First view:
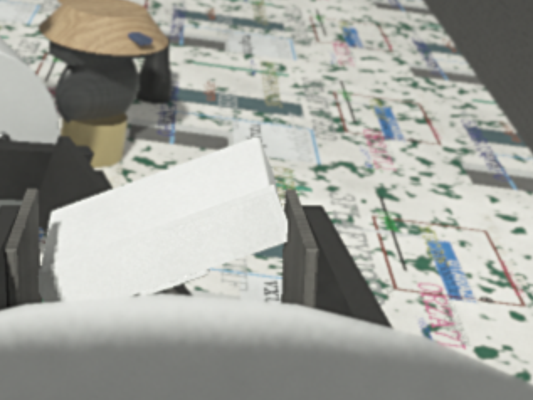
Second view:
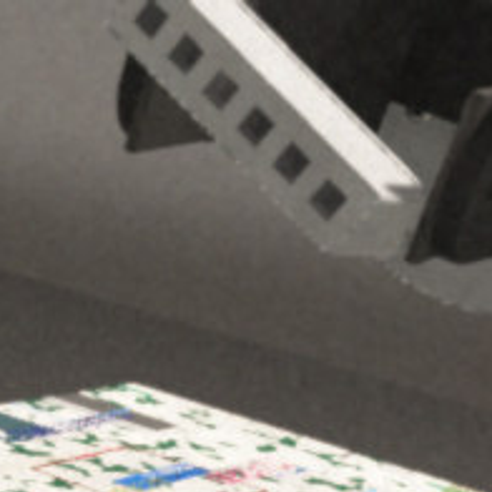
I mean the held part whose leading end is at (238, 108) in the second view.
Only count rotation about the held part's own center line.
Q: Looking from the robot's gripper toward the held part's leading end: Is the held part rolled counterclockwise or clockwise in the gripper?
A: counterclockwise
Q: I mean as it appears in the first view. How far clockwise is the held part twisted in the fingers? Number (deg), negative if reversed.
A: -22
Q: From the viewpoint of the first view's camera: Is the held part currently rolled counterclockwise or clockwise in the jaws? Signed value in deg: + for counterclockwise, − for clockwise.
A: 22
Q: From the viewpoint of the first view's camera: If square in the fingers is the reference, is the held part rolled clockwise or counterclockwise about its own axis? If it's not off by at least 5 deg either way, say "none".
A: counterclockwise
